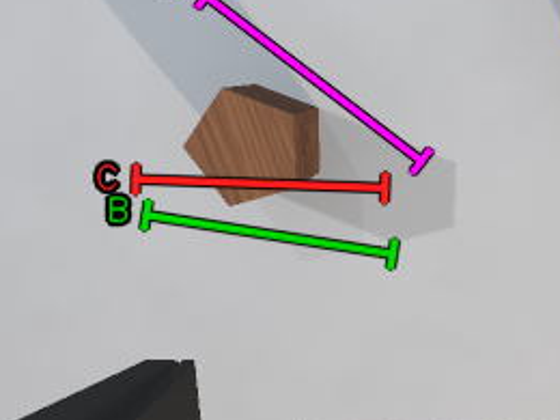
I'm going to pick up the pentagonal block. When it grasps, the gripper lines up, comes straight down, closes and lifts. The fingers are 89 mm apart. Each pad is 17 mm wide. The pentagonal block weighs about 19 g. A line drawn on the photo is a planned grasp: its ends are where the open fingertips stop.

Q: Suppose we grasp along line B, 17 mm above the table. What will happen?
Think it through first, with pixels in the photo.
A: Open fingertips: (146, 215) and (392, 254)
Way in: clear.
Between the pads: nothing. They close 4 mm to the side of it.
Answer: The fingers miss it, and close on air.
